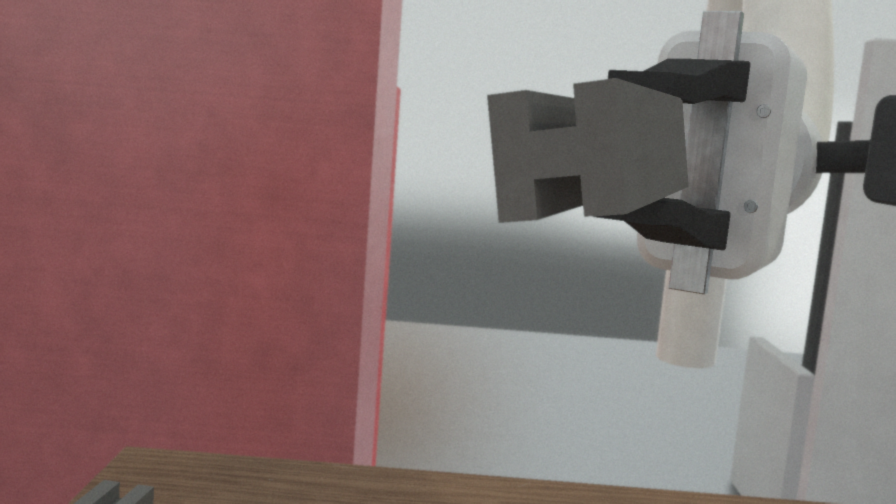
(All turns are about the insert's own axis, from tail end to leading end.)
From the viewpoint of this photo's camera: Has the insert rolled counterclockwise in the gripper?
Yes

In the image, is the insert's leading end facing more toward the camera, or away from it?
Toward

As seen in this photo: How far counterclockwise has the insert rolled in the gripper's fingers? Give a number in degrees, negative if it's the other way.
11

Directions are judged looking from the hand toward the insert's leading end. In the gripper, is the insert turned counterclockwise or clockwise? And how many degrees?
11 deg clockwise
